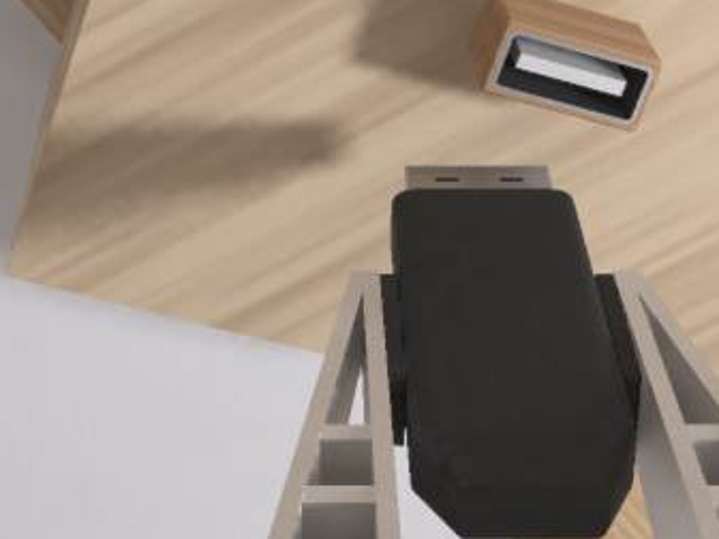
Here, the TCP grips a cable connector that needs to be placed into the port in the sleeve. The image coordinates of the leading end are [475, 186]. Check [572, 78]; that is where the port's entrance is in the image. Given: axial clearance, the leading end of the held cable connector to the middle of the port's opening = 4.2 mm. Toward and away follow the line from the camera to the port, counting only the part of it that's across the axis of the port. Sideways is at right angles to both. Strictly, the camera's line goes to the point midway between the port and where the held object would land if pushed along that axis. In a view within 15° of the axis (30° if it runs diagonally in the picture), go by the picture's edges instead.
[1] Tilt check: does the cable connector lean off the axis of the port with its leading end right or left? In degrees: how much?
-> 4 degrees right
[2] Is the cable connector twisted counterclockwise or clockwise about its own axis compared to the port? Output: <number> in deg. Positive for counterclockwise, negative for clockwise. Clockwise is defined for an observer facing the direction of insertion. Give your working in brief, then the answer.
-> Across its leading end, its midline runs from [403, 186] to [546, 186]
Matched to the port, that would run from [407, 168] to [542, 205]
So it's rolled about 18° counterclockwise
Final answer: +18
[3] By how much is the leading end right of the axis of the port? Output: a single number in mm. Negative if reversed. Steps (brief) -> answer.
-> Leading end at [475, 186], port at [572, 78]
Gap along the axis ≈ 4.2 mm
Pushed straight in, it lands at [469, 167]
Its miss has a component of 127.9 px left
Scale that way ≈ 8.43 px/mm
Offset = 127.9 / 8.43 = 15.2 mm
Final answer: -15.2
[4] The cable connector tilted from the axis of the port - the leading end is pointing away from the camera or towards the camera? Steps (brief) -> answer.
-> If it were straight, the cable connector would be seen about 33° from end-on
It's seen about 36° from end-on
Its back end leans 36 - 33 = 3° away from the camera, so its leading end points towards the camera
Final answer: towards
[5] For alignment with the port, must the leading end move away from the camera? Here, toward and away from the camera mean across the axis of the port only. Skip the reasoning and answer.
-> no
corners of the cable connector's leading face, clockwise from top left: [404, 163], [548, 163], [545, 209], [403, 209]
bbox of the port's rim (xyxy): [495, 33, 650, 121]
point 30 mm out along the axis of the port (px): [639, 221]
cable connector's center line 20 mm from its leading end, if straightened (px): [505, 291]
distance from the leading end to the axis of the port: 16.6 mm
